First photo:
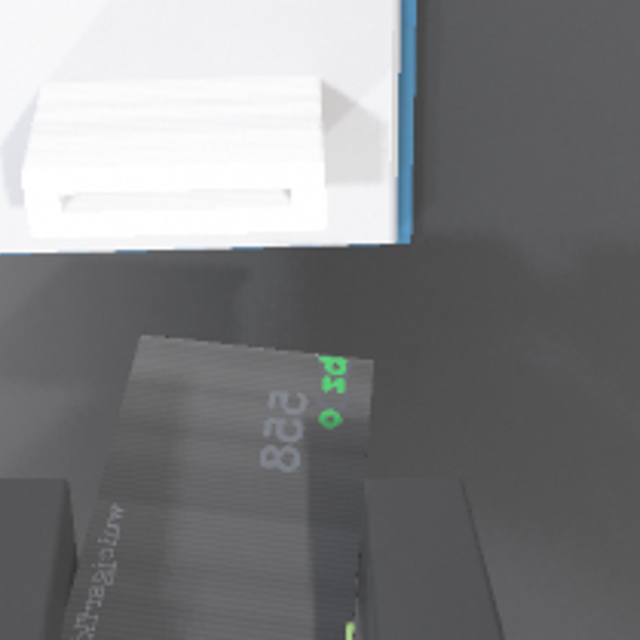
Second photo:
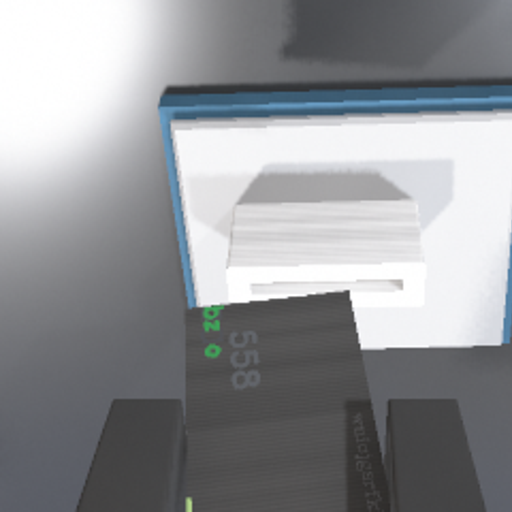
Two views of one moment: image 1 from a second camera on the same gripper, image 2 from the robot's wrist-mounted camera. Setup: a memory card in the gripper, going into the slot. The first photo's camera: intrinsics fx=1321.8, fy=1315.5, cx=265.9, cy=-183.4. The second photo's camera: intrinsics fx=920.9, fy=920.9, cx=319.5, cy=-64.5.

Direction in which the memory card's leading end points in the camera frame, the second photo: [-0.13, -0.50, 0.86]
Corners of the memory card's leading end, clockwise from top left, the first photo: (141, 333), (373, 359), (373, 373), (142, 347)
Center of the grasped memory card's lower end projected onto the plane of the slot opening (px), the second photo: (271, 242)
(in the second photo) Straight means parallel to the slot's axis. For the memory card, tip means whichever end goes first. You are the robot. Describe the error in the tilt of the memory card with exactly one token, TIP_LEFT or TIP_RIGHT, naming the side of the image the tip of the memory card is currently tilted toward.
TIP_LEFT
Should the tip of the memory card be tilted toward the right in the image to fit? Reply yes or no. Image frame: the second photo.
yes
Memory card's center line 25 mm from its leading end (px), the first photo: (215, 589)
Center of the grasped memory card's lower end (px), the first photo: (256, 353)
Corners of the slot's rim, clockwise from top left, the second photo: (249, 282), (403, 278), (403, 291), (250, 295)
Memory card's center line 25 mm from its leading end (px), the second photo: (285, 473)
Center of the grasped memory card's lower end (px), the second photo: (268, 303)
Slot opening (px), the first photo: (175, 200)
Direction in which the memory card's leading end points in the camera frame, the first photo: [0.13, -0.46, 0.88]
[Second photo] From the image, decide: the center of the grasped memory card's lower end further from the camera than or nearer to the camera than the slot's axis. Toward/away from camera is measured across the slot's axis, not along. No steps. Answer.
Nearer
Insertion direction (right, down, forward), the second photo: [0.00, -0.48, 0.88]
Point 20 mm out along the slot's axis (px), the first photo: (162, 357)
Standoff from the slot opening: 11.4 mm
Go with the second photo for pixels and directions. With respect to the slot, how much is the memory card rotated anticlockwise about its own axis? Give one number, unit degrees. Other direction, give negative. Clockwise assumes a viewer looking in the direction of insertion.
-2
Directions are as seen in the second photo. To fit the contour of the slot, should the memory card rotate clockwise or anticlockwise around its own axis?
Anticlockwise
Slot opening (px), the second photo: (326, 287)
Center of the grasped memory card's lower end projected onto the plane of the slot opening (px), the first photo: (257, 267)
